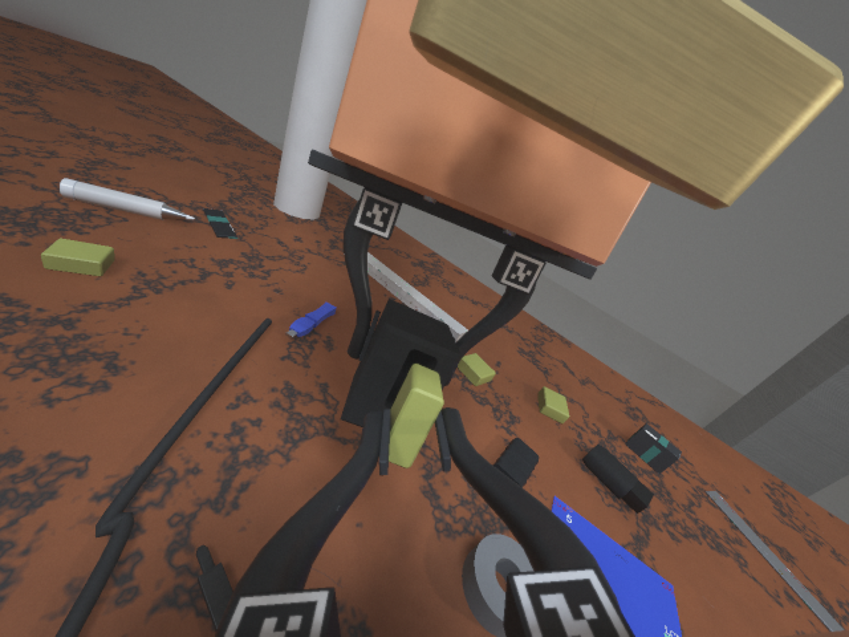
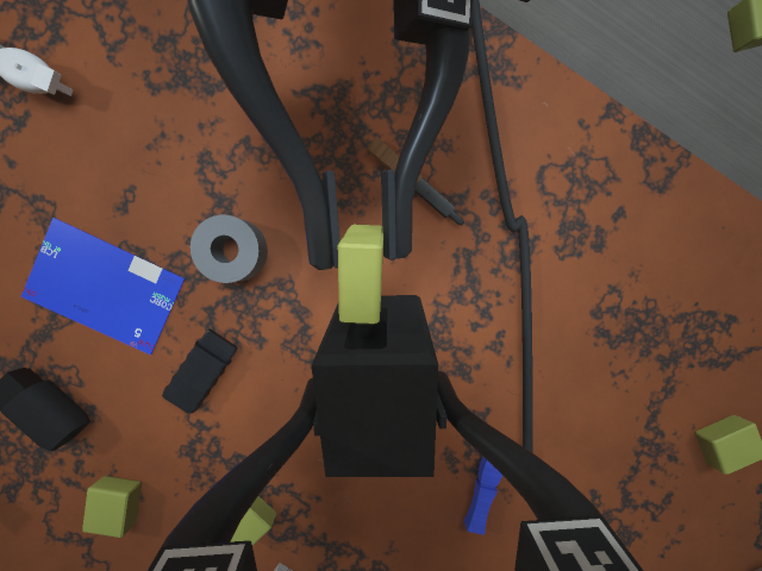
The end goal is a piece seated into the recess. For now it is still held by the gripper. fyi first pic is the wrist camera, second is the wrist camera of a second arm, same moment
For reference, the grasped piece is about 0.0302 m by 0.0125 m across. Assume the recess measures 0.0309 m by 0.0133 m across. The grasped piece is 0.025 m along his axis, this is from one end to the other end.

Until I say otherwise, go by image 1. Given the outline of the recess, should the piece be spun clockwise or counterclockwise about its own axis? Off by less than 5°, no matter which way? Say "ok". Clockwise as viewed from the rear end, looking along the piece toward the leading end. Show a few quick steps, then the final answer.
Across its leading end, its midline runs from [400, 393] to [423, 402]
Matched to the recess, that would run from [400, 393] to [423, 402]
So it's rolled about 0°
=> ok
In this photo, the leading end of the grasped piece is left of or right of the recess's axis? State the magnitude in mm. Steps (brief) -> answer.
Leading end at [412, 397], recess at [410, 383]
Gap along the axis ≈ 7.2 mm
Pushed straight in, it lands at [411, 389]
Its miss has a component of 0.8 px right
Scale that way ≈ 2.26 px/mm
Offset = 0.8 / 2.26 = 0.4 mm
=> right, 0.4 mm
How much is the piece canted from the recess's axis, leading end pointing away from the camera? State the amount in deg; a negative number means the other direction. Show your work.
If it were straight, the piece would be seen about 31° from end-on
It's seen about 26° from end-on
Its rear end leans 31 - 26 = 5° toward the camera, so its leading end points away from the camera
=> 5
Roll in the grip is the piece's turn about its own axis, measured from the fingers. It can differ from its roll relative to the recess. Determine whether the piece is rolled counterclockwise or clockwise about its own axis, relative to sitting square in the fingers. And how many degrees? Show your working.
Across its leading end, its midline runs from [400, 393] to [423, 402]
Square in the fingers, that would run from [399, 398] to [424, 397]
So it's rolled about 26° clockwise
=> clockwise, 26°
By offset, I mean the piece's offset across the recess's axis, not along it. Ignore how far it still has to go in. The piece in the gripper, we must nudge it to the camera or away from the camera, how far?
To the camera, 3.2 mm.
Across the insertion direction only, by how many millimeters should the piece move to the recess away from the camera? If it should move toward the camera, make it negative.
-3.2 mm
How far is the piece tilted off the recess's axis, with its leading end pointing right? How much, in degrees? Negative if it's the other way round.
2
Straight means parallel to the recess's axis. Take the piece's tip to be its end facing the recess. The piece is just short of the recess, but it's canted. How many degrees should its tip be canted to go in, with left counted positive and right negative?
+2°
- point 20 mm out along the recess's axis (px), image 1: [411, 408]
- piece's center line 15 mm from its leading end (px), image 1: [411, 416]
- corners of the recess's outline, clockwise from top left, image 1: [411, 347], [439, 359], [409, 416], [382, 406]
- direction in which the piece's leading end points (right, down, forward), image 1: [-0.02, -0.22, 0.98]
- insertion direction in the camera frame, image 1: [-0.06, -0.29, 0.96]
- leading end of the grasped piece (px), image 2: [362, 303]
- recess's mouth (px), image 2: [368, 325]
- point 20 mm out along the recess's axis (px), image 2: [365, 270]
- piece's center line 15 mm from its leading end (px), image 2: [363, 263]
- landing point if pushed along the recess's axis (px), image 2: [363, 322]
